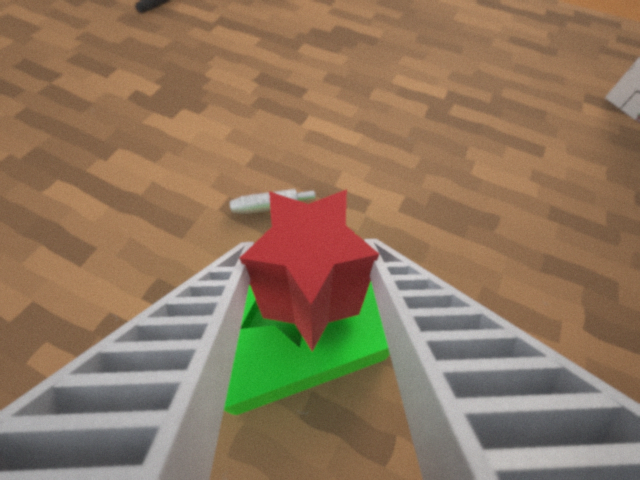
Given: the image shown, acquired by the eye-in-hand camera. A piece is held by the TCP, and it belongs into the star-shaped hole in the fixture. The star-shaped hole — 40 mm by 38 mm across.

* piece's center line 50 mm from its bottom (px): x=309, y=238
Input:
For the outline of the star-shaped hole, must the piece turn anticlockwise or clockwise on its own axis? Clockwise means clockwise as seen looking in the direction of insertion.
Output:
anticlockwise
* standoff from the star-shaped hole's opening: 2.9 mm
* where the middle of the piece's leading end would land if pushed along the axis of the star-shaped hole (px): x=310, y=304
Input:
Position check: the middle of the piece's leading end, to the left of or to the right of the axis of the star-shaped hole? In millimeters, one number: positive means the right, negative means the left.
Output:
10.9
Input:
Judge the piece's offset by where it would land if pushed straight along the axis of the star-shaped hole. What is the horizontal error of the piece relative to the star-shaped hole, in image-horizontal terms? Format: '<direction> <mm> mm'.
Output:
right 10.9 mm
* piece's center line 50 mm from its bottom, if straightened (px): x=313, y=237
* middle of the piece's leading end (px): x=311, y=301
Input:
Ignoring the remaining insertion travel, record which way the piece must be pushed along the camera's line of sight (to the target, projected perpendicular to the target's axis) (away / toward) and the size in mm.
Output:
Away, 3.2 mm
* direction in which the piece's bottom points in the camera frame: [-0.01, 0.50, 0.87]
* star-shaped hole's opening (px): x=283, y=298
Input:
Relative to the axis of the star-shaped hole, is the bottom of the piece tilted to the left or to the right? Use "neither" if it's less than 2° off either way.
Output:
neither
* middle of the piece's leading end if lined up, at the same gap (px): x=283, y=296
